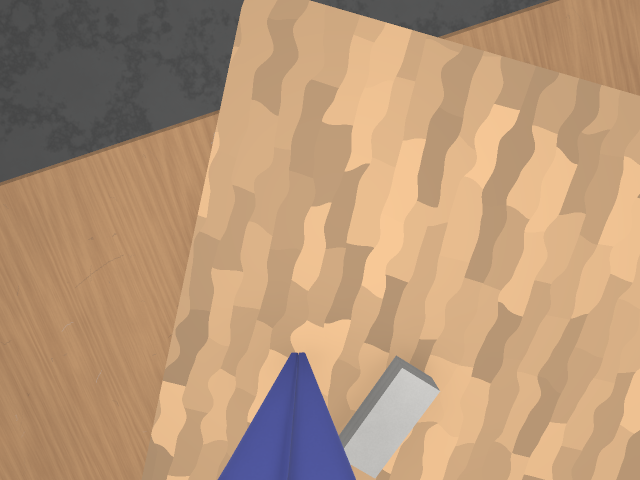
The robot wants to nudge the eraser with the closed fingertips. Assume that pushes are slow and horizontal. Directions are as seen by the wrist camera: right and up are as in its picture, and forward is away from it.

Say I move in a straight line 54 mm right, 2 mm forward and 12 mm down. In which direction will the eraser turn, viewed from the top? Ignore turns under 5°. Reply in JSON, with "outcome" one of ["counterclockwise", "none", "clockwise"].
{"outcome": "clockwise"}

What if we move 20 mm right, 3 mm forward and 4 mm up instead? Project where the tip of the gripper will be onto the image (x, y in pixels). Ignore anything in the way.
(342, 351)
